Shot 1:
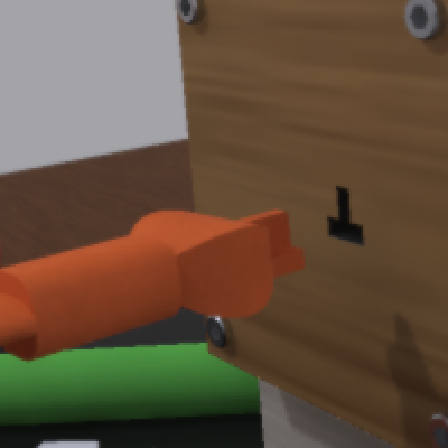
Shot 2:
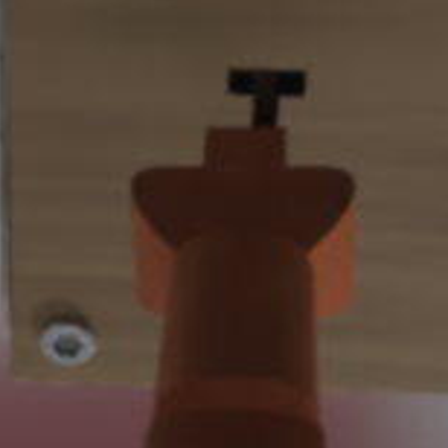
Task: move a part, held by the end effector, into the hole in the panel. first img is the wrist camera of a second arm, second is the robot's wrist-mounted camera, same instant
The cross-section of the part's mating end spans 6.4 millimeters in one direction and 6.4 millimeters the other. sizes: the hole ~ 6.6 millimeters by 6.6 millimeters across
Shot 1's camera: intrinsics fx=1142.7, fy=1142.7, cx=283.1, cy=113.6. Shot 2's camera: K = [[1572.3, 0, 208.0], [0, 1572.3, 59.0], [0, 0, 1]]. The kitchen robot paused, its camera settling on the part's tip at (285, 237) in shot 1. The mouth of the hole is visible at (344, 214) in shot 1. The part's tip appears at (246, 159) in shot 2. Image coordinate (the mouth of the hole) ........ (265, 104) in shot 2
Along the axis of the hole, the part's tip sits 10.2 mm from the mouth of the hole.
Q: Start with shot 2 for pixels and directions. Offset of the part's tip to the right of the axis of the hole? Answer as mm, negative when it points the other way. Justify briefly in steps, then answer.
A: Leading end at (246, 159), hole at (265, 104)
Gap along the axis ≈ 10.2 mm
Pushed straight in, it lands at (243, 102)
Its miss has a component of 21.6 px to the left
Scale that way ≈ 11.67 px/mm
Offset = 21.6 / 11.67 = 1.9 mm
Answer: -1.9
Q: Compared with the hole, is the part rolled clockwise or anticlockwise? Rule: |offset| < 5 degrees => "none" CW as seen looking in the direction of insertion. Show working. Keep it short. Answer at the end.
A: Across its leading end, its midline runs from (207, 159) to (286, 160)
Matched to the hole, that would run from (207, 157) to (286, 162)
So it's rolled about 3° anticlockwise
Answer: none
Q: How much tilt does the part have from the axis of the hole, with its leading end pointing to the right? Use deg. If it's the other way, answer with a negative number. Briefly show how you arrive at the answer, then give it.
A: Leading end at (246, 159)
30 mm back along its center line: (237, 394)
If it were straight, that would be at (258, 390)
The difference has a component of 22.1 px to the left
At about 15.98 px/mm, that's 22.1 / 15.98 = 1.4 mm
Its rear end leans asin(1.4 / 30) = 3° that way, so its leading end points to the right
Answer: 3
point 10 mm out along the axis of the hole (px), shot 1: (277, 233)
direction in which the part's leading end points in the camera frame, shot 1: [0.78, -0.16, 0.61]
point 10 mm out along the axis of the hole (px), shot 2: (270, 160)
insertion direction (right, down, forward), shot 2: [0.00, -0.42, 0.91]
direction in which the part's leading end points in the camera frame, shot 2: [0.04, -0.43, 0.90]
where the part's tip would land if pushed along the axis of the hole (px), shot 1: (354, 217)
